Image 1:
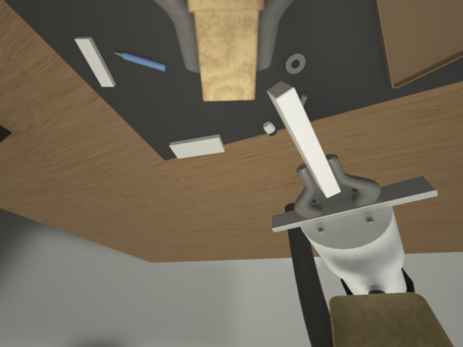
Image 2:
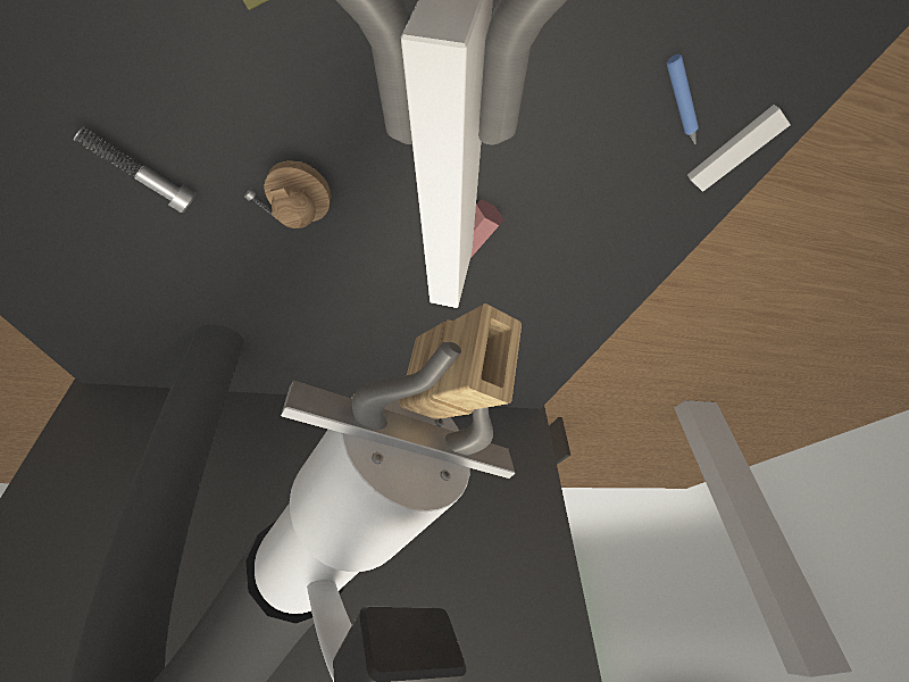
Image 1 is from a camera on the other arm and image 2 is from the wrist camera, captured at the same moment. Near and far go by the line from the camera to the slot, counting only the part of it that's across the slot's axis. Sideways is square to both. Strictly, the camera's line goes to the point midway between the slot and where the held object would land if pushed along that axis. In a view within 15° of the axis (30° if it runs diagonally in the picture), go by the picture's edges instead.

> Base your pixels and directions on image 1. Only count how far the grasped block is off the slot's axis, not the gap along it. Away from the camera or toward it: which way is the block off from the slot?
away

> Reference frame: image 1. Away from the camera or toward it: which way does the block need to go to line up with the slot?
toward

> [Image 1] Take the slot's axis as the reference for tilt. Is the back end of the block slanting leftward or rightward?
It slants rightward.

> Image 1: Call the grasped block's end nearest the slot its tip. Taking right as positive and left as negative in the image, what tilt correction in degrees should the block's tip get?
33°

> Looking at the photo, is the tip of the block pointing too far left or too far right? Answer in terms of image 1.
It's pointing too far left.

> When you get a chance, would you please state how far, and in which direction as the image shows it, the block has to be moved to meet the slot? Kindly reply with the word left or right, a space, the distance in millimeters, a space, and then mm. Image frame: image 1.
left 24.7 mm

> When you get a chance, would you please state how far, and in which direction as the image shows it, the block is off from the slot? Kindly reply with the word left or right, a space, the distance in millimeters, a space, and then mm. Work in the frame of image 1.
right 24.7 mm

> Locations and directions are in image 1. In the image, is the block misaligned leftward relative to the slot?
No
